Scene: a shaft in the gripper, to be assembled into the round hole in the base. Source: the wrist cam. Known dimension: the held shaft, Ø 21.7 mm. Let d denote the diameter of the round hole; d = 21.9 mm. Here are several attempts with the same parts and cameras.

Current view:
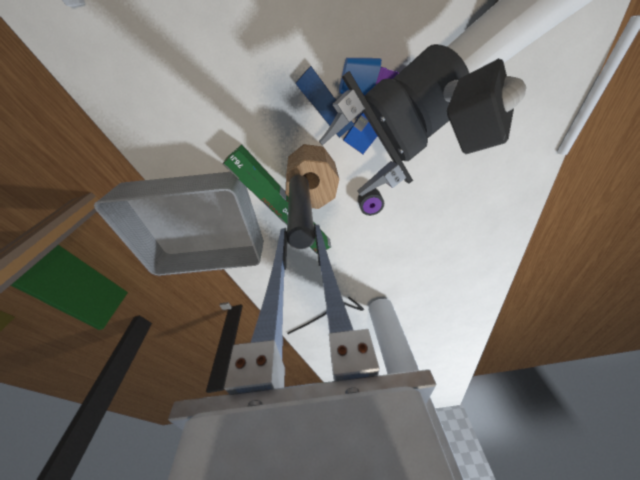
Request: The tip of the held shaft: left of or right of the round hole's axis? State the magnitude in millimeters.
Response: 12.9 mm left
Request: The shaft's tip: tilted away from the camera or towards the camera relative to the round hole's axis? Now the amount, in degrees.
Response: 5 degrees away
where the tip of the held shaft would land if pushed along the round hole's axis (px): (299, 180)

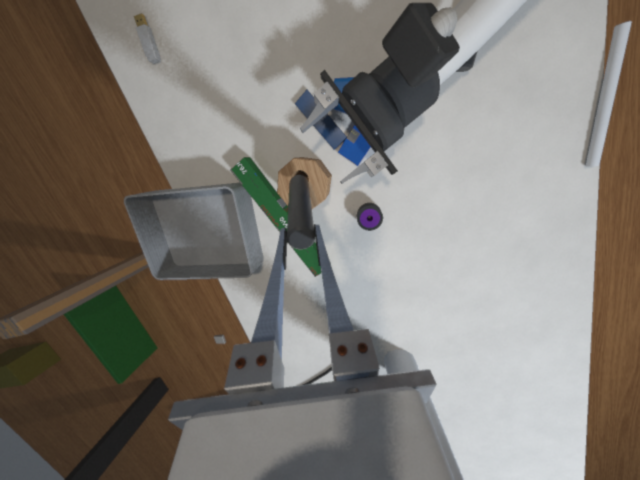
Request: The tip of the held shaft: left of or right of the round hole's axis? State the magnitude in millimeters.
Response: 3.6 mm right
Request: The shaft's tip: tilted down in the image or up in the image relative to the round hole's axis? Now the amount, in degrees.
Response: 16 degrees up
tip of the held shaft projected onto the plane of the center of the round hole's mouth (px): (302, 181)

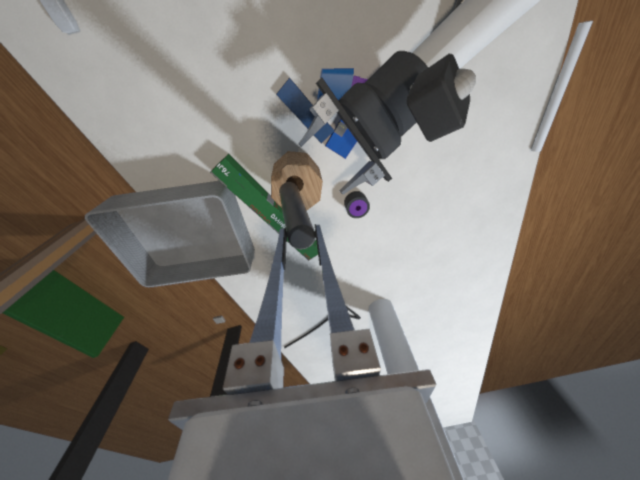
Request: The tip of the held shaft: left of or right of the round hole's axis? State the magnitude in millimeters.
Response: 6.6 mm left
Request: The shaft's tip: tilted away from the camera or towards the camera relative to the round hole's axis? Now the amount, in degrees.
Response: 5 degrees away
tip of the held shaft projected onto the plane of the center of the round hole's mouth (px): (288, 184)

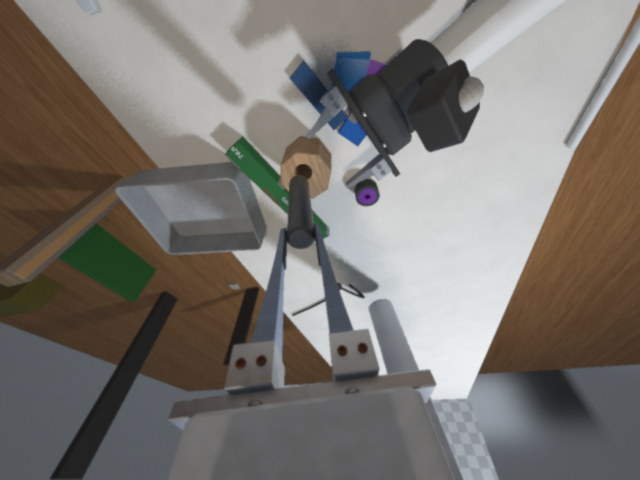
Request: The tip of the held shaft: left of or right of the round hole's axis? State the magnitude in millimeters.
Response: 2.9 mm left
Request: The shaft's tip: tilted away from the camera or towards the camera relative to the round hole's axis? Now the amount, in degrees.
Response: 9 degrees away
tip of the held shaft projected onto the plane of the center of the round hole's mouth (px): (301, 170)

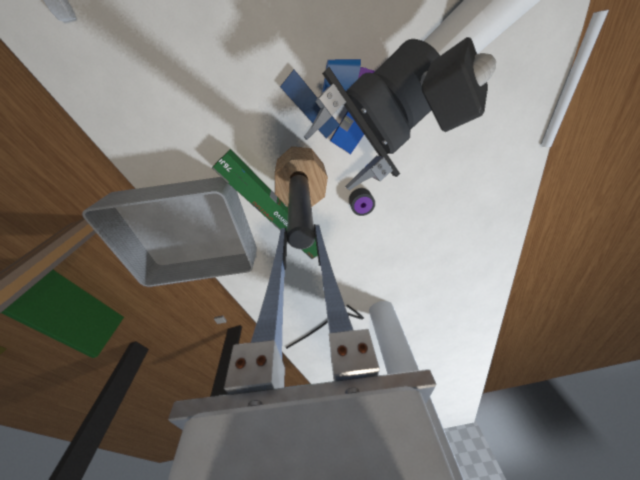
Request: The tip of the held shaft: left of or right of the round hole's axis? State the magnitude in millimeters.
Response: 0.0 mm
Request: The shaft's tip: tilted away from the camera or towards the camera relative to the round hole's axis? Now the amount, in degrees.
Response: 0 degrees
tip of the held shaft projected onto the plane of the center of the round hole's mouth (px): (298, 180)

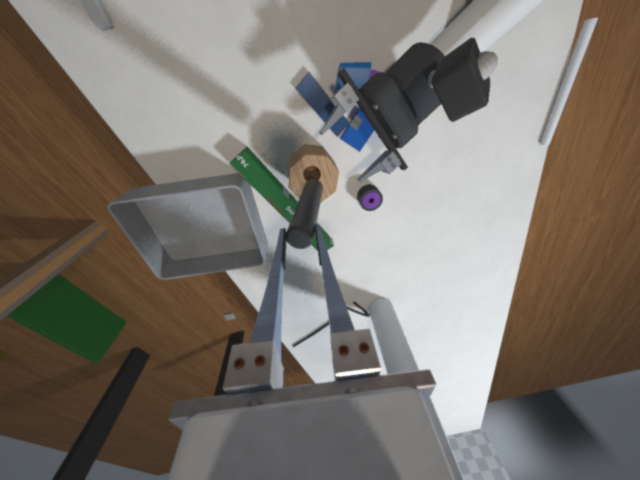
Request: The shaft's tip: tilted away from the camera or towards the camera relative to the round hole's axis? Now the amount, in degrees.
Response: 2 degrees away
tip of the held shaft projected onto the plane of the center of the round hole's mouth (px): (312, 178)

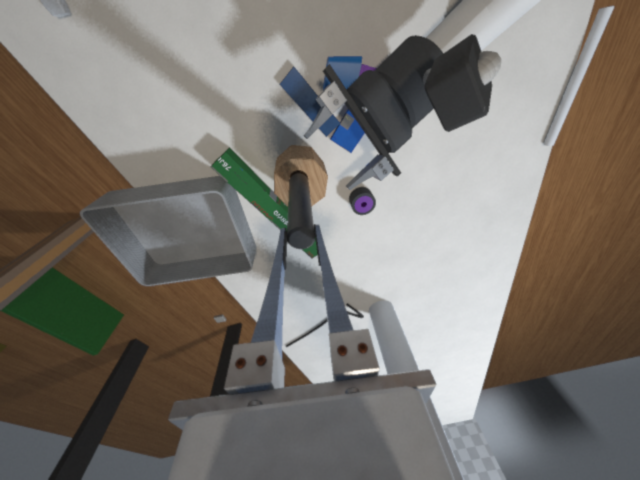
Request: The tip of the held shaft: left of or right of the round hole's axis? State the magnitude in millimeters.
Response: 0.1 mm right
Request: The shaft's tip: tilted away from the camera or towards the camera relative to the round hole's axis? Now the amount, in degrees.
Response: 0 degrees
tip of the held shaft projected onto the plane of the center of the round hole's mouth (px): (298, 179)

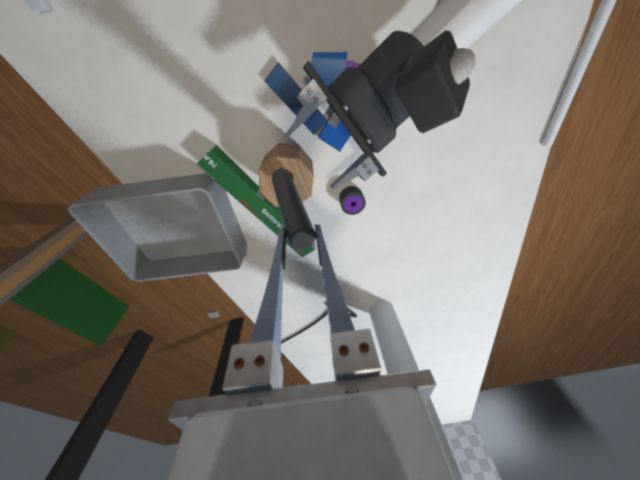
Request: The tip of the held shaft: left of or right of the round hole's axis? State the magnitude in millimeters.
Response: 3.0 mm left
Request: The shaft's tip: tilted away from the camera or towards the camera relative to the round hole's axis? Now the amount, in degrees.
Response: 0 degrees
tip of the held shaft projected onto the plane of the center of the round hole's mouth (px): (281, 174)
